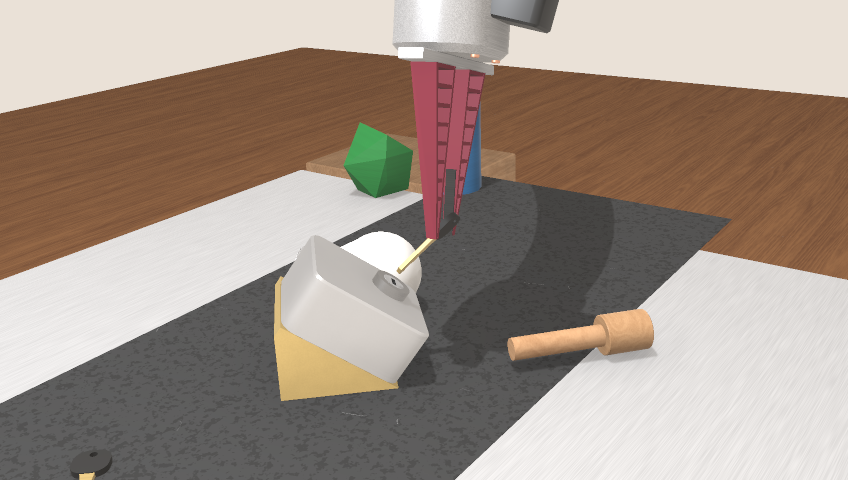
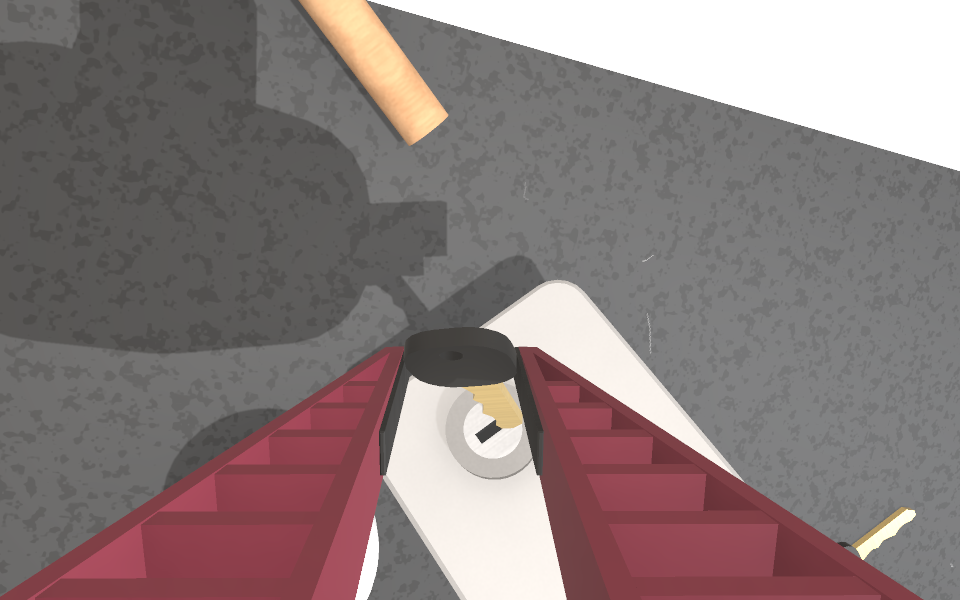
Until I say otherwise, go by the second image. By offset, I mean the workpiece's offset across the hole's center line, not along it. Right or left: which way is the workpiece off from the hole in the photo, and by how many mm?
Right, 4 mm
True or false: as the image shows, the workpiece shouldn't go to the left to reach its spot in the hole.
False
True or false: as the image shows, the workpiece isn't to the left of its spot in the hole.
True
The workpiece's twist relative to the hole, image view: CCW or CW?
CW
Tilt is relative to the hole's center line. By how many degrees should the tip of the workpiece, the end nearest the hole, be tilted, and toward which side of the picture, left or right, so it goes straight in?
10° to the left
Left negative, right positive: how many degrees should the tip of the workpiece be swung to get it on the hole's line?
-10°
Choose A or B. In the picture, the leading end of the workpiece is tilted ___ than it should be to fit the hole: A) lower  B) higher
A
